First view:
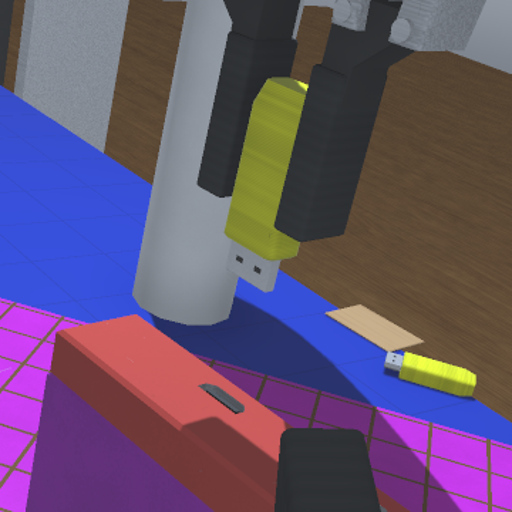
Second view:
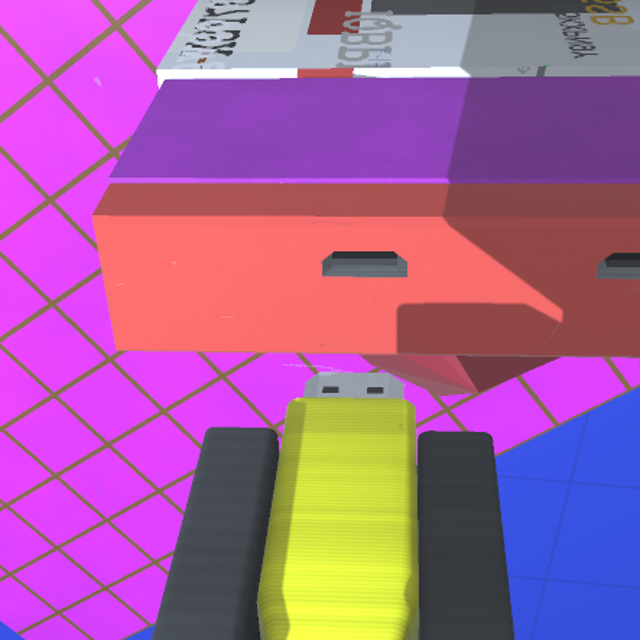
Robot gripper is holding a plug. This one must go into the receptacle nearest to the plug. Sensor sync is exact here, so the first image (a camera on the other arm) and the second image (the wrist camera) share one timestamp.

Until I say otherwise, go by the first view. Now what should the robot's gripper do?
It's lined up and straight, so push it straight in.
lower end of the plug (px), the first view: x=251, y=279
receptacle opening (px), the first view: x=223, y=397
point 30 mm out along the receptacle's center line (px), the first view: x=248, y=292
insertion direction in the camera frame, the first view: [-0.15, 0.89, 0.42]
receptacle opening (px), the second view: x=364, y=264
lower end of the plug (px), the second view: x=354, y=384
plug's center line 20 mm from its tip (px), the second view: x=347, y=481
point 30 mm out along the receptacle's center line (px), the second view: x=356, y=369
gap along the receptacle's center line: 33 mm
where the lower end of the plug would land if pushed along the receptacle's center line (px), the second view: x=363, y=264
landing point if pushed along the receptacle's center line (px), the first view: x=223, y=397
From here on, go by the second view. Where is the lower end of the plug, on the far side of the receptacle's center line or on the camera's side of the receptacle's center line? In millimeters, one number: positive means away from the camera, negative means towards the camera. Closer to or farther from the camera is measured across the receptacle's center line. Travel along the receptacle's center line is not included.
0
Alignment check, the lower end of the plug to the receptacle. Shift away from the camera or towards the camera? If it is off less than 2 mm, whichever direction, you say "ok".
ok
